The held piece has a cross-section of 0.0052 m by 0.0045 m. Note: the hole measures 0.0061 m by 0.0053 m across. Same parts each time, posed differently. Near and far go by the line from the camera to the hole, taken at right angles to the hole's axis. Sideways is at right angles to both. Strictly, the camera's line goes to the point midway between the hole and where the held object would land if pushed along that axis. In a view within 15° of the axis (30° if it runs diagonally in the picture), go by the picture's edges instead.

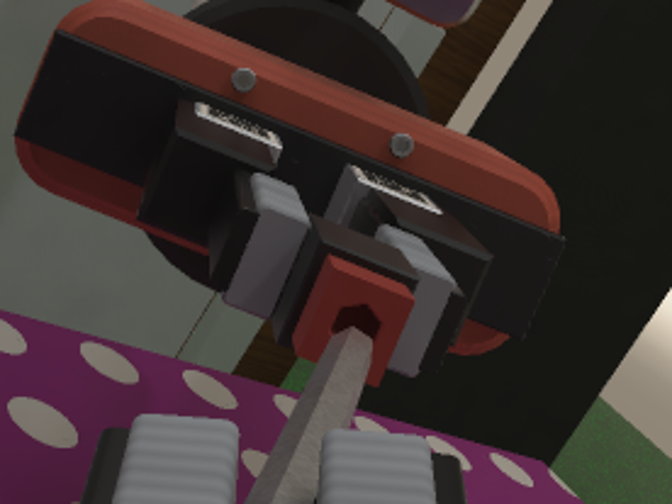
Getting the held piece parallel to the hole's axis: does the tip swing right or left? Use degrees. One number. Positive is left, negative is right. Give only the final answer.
+9
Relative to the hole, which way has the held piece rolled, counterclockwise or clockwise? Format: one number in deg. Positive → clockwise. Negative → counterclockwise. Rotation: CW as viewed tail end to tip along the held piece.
-20
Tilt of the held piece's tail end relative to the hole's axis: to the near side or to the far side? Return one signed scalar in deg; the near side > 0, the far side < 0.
+9

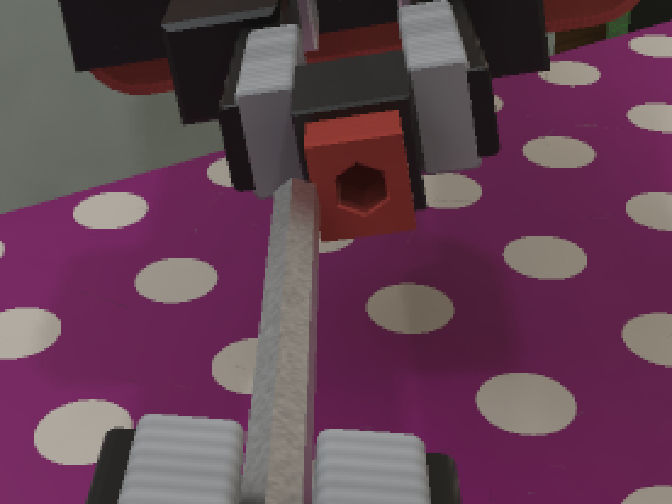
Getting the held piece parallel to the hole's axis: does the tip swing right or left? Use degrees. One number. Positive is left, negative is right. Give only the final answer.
0
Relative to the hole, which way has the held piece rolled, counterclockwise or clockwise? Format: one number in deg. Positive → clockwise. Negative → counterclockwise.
-2
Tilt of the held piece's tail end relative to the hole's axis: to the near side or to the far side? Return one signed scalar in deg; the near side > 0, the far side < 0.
0

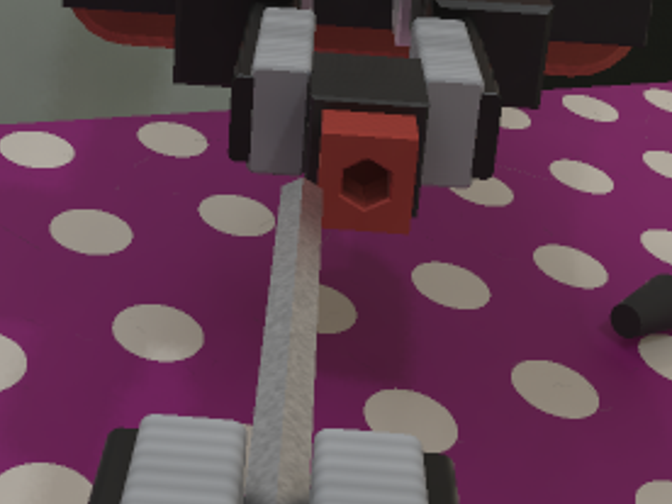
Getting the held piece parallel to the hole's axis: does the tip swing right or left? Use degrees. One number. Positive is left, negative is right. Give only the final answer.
0
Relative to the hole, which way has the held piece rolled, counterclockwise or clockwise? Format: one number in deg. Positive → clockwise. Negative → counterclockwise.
0
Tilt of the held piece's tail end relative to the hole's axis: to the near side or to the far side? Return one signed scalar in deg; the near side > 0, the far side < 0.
0

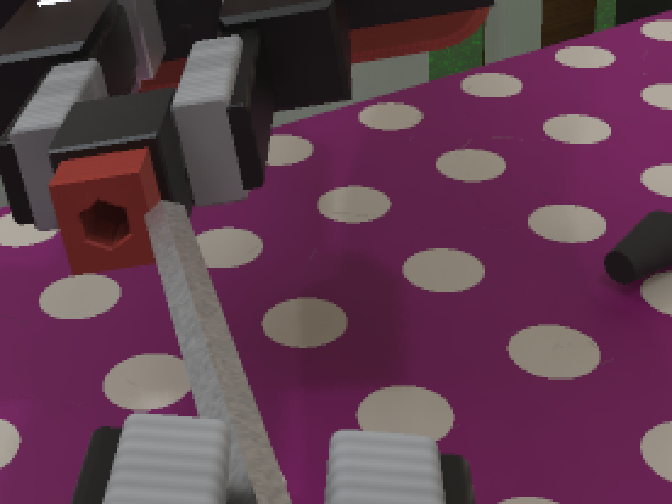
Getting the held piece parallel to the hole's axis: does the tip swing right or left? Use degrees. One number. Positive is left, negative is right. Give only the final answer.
-13
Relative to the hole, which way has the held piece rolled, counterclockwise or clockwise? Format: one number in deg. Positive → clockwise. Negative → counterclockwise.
-2
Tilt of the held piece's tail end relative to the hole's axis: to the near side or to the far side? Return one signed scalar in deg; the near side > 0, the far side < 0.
+7

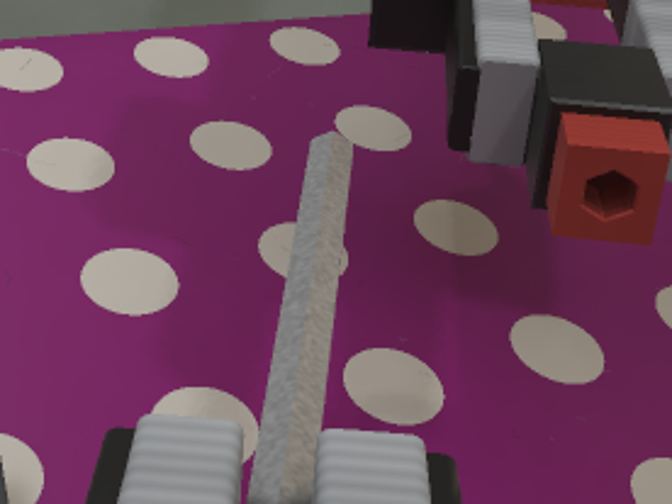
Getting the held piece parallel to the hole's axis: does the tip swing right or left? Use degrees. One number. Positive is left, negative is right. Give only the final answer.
0
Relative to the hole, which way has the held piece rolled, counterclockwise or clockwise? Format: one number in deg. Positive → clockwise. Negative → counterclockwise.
0
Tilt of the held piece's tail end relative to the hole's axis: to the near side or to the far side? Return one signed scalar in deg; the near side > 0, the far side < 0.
0

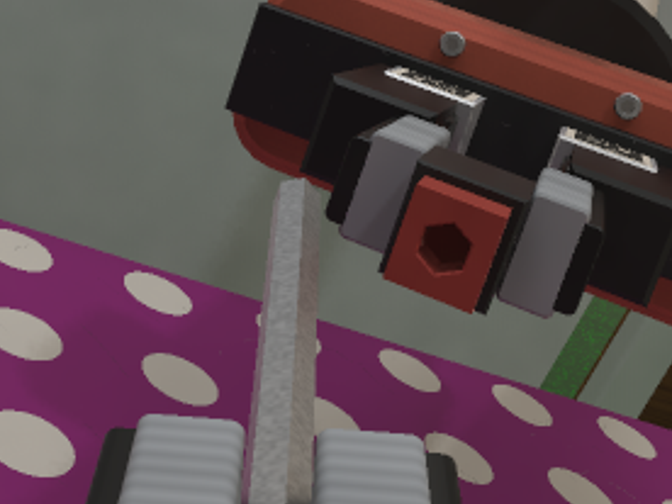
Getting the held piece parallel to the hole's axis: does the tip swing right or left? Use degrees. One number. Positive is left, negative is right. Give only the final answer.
-12
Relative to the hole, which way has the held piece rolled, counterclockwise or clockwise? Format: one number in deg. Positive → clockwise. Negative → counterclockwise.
+2
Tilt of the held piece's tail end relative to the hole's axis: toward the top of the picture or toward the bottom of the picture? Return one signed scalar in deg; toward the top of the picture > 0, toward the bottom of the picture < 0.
-16

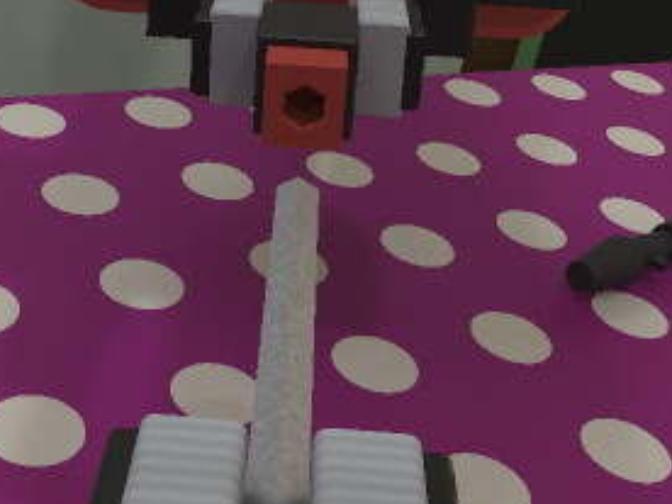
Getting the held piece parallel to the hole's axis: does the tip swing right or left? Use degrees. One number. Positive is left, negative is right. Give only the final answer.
0
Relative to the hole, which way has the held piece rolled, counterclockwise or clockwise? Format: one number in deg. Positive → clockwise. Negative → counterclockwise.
0
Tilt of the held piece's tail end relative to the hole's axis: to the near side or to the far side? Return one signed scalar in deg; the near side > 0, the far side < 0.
0

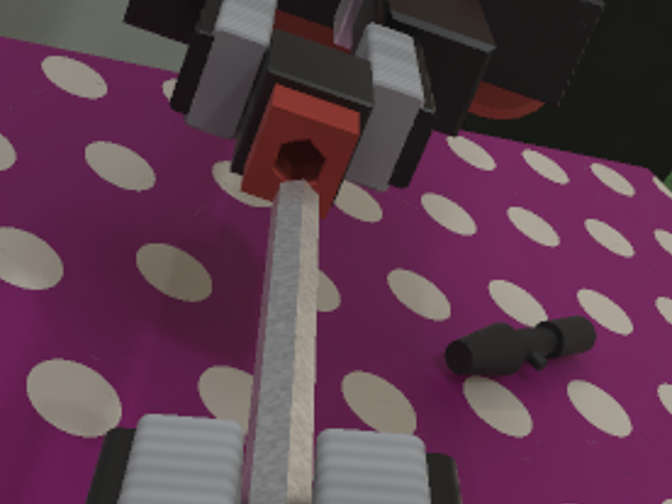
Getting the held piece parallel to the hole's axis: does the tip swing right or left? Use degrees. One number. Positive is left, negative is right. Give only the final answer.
0
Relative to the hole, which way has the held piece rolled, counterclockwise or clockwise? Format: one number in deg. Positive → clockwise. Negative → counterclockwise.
0
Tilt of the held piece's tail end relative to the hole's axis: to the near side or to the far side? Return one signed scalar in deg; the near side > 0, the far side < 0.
0
